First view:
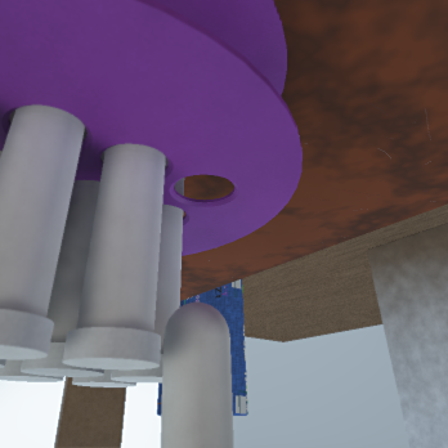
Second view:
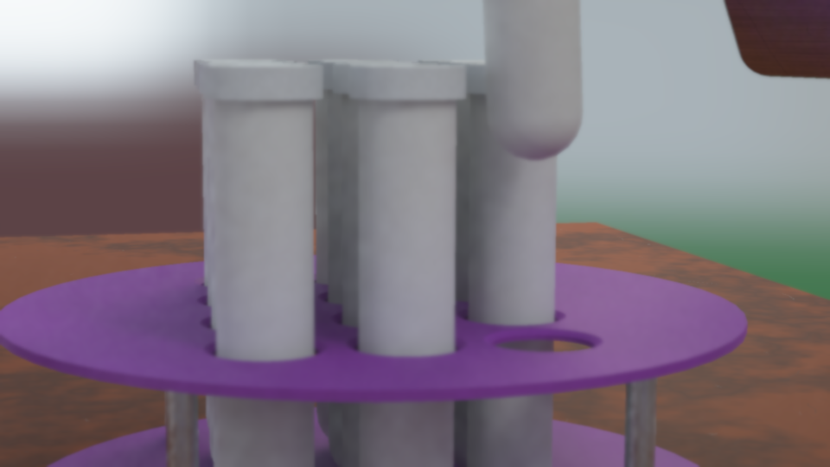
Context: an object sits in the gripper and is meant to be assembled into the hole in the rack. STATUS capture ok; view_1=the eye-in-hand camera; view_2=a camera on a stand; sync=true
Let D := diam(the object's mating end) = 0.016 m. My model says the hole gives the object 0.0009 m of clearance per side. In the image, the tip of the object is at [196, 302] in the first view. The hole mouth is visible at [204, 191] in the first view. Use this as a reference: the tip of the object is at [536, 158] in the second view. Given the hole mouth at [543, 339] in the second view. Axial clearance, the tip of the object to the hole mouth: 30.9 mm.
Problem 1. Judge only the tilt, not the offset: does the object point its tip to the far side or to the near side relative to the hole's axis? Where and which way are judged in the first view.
near side
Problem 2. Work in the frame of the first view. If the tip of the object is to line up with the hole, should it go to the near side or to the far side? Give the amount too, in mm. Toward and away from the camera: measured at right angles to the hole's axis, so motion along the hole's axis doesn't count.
near side, 0.4 mm
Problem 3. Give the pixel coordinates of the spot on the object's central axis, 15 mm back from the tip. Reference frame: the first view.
[196, 371]
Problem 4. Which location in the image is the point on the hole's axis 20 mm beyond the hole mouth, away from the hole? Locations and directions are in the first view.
[203, 259]
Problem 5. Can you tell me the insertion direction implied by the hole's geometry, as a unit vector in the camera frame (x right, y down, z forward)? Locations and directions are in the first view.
[0.01, -0.83, 0.56]
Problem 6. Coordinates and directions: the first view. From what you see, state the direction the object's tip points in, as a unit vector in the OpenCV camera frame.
[0.00, -0.88, 0.48]
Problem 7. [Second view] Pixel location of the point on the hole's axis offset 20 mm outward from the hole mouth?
[545, 223]
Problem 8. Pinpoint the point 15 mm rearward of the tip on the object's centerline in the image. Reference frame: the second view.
[533, 70]
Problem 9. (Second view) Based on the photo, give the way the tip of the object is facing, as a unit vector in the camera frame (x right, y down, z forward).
[0.05, 0.98, 0.21]
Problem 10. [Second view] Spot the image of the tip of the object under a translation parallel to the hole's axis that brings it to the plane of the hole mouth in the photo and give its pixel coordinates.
[533, 338]
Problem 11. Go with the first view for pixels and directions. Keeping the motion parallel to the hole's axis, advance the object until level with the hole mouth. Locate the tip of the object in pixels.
[198, 192]
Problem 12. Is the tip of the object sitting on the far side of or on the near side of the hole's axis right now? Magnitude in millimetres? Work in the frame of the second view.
far side, 0.7 mm
